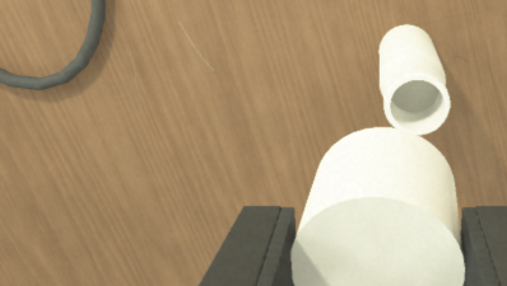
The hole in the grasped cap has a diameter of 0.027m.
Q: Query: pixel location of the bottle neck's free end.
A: (417, 105)
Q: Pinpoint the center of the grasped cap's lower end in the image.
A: (384, 189)
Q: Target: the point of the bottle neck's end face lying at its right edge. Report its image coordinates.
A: (448, 101)
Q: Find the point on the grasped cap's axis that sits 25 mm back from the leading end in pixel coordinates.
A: (377, 264)
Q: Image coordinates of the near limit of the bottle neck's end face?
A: (413, 75)
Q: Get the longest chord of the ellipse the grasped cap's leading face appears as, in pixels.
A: 139 px
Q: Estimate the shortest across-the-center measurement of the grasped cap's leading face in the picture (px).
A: 118 px
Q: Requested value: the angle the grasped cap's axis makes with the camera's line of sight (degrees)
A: 33°
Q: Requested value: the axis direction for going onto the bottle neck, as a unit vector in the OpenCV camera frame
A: [0.00, -0.30, 0.95]
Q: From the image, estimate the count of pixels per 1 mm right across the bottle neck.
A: 2.7
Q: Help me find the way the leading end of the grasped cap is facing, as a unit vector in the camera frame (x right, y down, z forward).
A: [0.07, -0.36, 0.93]
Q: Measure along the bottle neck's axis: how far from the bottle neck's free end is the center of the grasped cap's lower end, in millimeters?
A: 80.2 mm
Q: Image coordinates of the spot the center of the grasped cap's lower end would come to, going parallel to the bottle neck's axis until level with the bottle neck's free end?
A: (382, 80)
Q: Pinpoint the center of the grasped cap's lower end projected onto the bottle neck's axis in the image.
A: (441, 226)
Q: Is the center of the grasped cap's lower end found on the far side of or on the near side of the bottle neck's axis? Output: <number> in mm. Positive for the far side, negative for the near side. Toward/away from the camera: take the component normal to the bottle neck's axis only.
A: -11.4
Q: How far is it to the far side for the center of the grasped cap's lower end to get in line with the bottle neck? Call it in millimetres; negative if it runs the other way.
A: 11.4
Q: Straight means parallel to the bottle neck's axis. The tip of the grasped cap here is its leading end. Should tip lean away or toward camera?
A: away
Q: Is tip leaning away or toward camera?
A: toward
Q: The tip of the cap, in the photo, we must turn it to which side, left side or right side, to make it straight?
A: left
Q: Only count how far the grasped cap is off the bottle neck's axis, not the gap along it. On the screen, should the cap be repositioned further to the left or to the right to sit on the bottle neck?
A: It should be repositioned further to the right.
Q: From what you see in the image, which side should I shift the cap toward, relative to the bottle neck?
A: The right
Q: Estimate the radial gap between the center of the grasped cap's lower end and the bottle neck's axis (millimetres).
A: 16.4 mm
